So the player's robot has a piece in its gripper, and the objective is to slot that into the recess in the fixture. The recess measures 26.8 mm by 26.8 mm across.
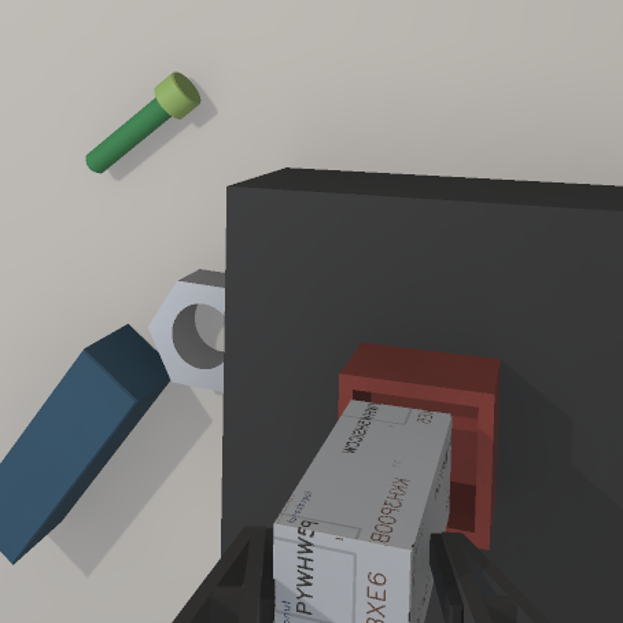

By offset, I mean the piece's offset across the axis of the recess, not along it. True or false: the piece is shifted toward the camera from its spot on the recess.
True
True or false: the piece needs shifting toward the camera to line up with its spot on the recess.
False
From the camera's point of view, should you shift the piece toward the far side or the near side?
The far side
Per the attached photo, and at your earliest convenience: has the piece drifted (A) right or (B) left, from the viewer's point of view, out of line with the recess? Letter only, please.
B
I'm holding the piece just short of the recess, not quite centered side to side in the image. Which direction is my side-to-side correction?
Rightward.
